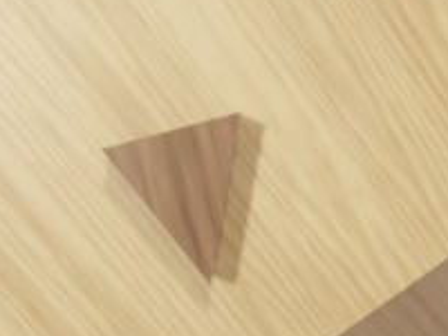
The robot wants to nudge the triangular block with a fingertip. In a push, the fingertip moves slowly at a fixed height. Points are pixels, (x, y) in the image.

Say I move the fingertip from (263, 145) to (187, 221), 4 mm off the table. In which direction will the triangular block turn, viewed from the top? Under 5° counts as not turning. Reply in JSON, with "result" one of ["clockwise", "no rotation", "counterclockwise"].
{"result": "clockwise"}
